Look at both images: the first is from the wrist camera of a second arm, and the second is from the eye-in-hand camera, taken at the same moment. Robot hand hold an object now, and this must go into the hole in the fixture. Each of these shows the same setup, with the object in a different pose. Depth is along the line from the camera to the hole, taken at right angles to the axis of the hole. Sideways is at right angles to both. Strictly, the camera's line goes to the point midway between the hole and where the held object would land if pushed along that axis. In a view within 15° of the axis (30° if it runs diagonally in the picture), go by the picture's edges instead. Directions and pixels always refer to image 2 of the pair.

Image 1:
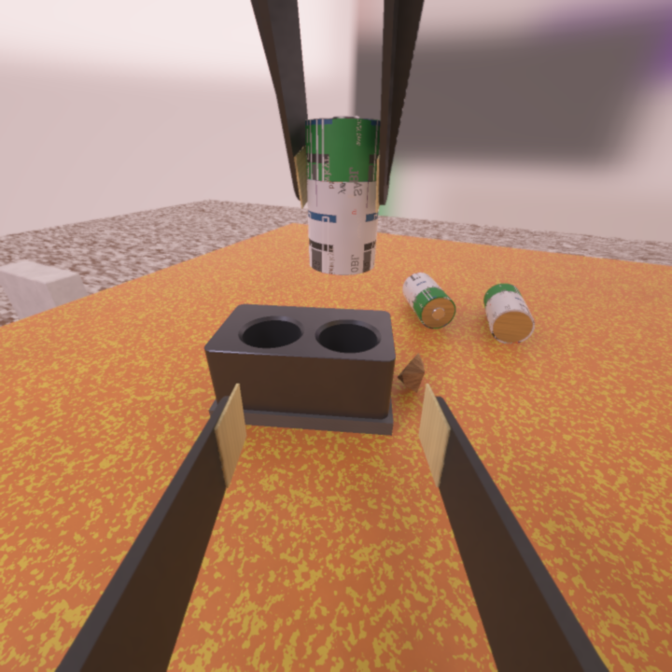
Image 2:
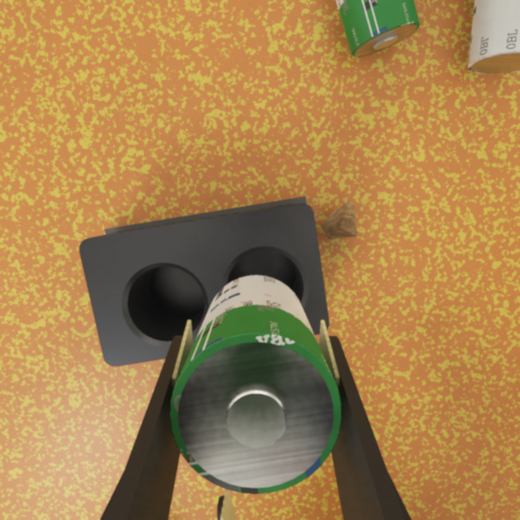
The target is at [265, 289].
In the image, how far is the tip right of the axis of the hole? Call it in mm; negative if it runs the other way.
-4.1
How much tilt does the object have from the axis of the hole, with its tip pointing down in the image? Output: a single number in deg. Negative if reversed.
0
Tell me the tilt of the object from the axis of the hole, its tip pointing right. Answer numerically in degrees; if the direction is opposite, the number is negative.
0
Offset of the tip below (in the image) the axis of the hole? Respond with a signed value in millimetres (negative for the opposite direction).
2.3
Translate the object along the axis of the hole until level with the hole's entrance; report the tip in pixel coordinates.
[256, 294]

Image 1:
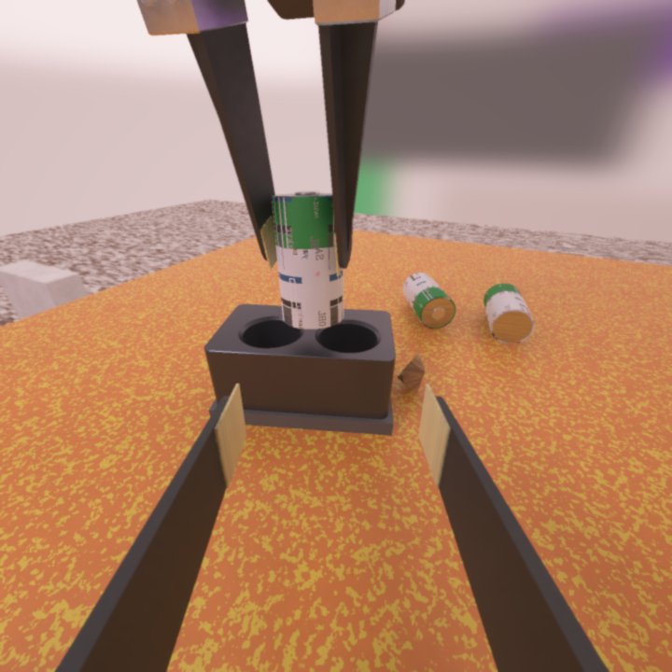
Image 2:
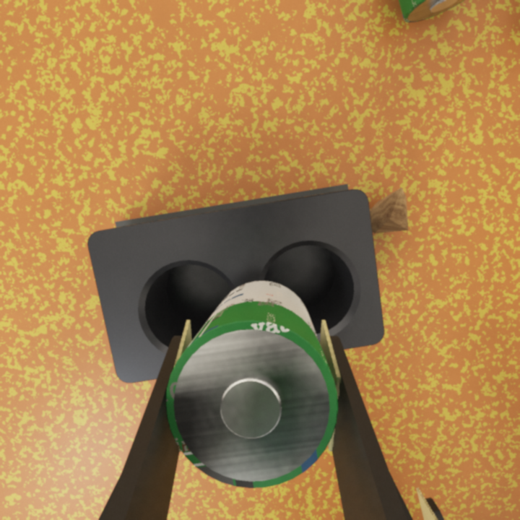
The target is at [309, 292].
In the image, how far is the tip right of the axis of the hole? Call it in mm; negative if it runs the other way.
-17.6
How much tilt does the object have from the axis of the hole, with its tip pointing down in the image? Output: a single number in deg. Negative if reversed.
4
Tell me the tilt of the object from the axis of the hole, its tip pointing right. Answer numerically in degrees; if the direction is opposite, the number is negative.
3
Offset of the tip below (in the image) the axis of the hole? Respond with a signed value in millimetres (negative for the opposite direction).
9.6
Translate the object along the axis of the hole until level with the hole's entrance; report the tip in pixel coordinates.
[261, 317]

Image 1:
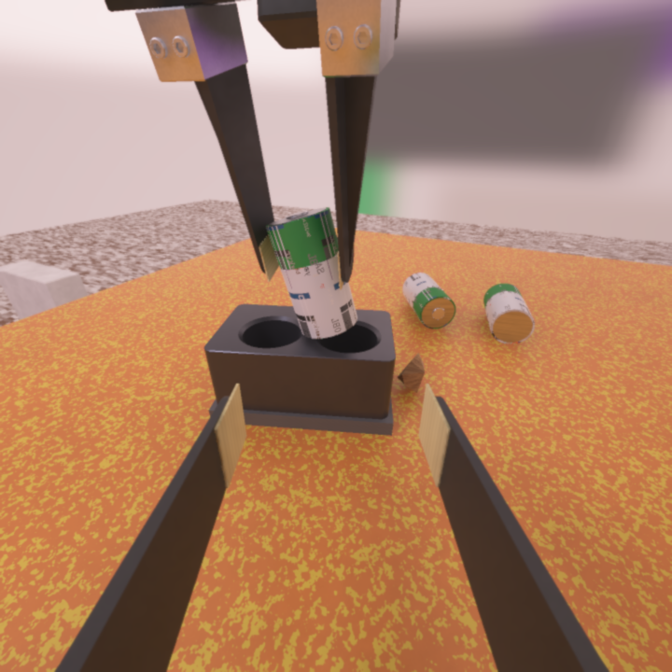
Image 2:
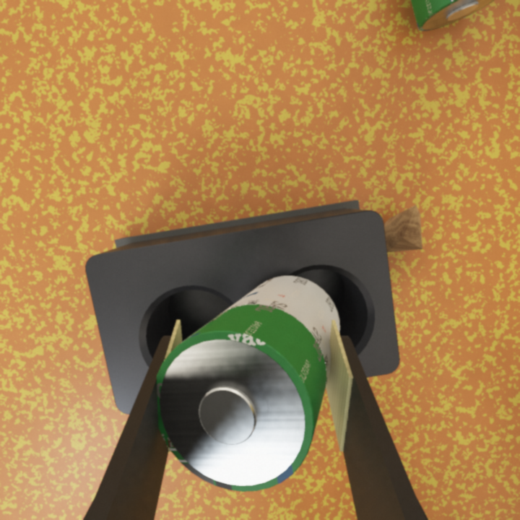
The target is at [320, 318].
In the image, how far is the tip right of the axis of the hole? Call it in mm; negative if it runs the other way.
-10.2
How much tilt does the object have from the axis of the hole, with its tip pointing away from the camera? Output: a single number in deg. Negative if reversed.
6
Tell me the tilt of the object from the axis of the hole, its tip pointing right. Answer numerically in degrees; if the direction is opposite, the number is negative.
15
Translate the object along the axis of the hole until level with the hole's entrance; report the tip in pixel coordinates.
[288, 319]

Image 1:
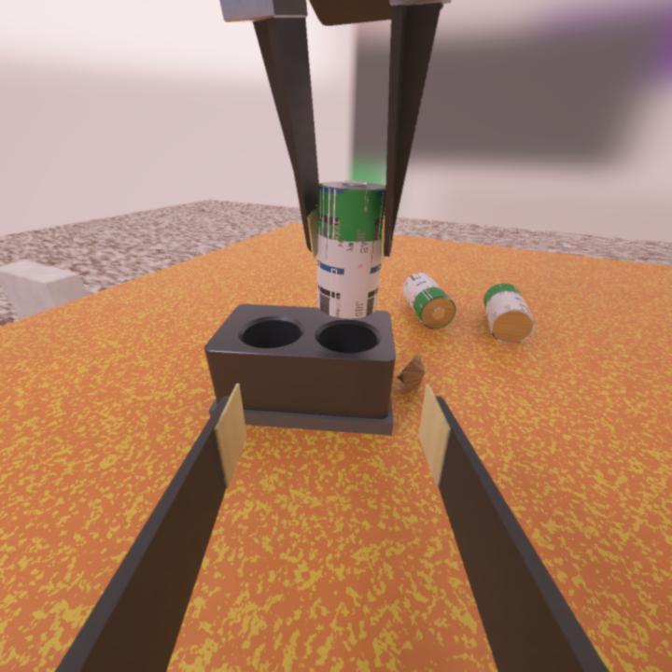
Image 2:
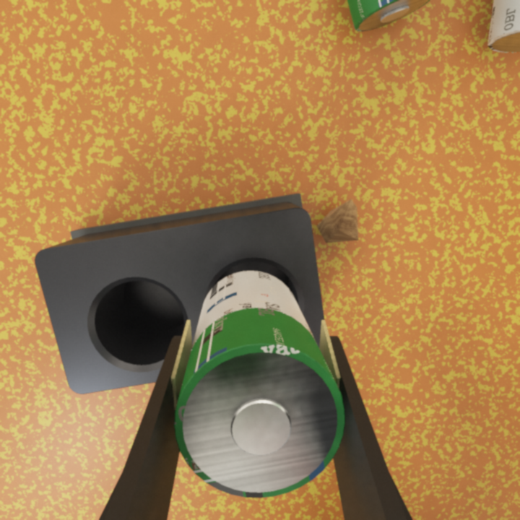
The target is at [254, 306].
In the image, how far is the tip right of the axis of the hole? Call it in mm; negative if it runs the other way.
-1.6
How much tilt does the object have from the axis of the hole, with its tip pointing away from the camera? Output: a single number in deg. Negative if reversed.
0
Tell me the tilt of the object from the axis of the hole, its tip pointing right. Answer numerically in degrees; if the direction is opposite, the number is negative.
-2
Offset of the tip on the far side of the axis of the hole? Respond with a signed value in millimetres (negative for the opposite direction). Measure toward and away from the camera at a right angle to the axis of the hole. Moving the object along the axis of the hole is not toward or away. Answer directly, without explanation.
-1.9
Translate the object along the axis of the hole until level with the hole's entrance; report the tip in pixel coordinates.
[249, 302]

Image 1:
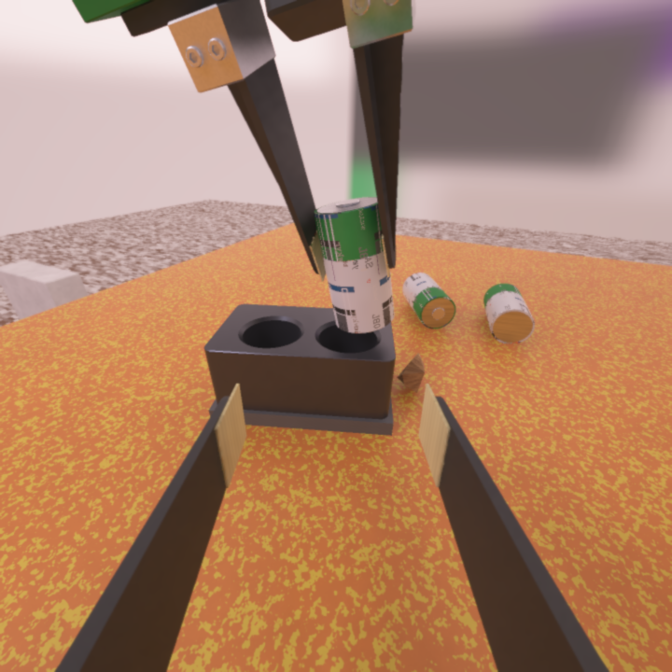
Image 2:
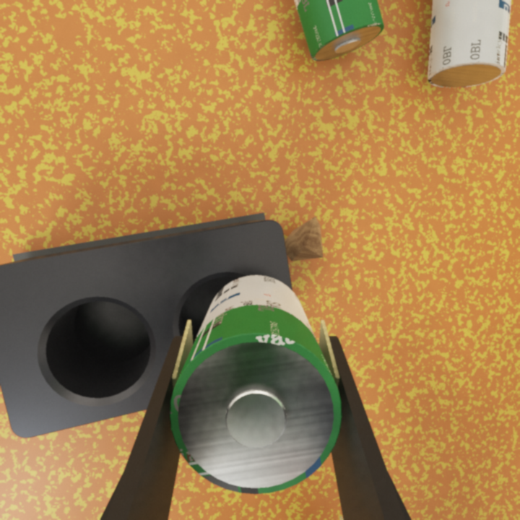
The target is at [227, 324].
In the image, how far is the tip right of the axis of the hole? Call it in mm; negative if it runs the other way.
9.0
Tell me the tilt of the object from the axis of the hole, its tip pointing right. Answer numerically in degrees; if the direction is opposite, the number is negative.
10
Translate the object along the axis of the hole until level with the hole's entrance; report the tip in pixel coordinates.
[250, 315]
